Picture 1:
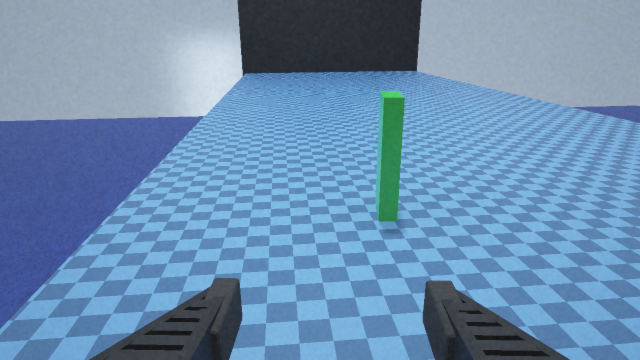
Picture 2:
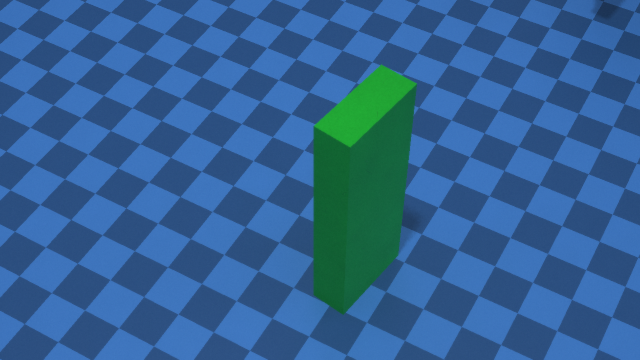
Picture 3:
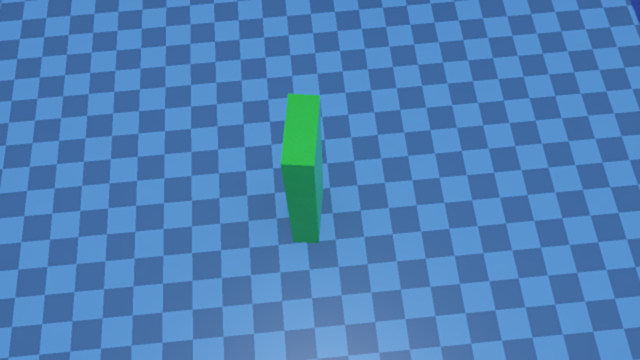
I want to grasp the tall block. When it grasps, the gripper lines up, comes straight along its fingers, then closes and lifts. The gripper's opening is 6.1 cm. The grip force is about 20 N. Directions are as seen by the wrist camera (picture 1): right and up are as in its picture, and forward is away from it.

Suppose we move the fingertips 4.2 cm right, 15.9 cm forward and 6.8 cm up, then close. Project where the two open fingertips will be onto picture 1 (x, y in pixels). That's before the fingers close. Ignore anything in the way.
[340, 142] and [424, 142]

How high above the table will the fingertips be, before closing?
5.6 cm

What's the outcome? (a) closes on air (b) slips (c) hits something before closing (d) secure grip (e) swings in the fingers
d

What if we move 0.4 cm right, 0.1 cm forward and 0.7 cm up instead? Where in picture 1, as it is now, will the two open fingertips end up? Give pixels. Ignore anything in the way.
[252, 276] and [434, 278]

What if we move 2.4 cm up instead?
[241, 227] and [423, 228]

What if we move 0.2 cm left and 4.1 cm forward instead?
[255, 271] and [394, 272]

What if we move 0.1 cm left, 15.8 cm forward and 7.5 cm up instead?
[282, 132] and [365, 132]

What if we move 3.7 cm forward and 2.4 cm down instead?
[258, 328] and [401, 330]

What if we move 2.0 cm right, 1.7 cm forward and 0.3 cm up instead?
[302, 279] and [465, 280]
